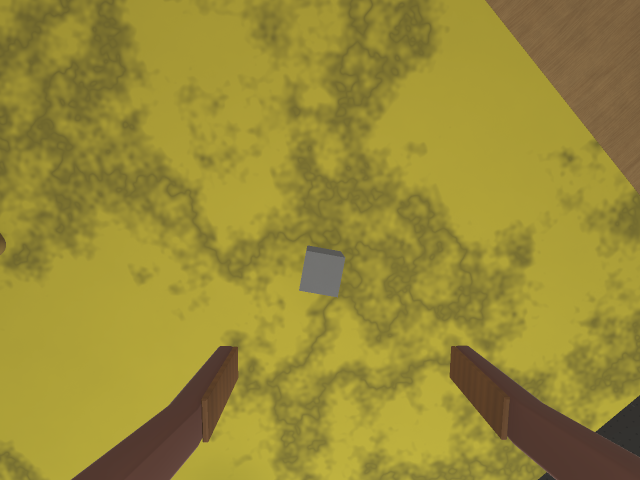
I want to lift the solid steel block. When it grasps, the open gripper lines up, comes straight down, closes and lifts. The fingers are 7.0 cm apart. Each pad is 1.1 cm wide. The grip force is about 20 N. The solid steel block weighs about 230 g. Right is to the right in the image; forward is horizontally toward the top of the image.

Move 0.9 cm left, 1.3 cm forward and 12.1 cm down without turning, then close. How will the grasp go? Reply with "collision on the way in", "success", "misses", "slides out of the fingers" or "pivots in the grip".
success
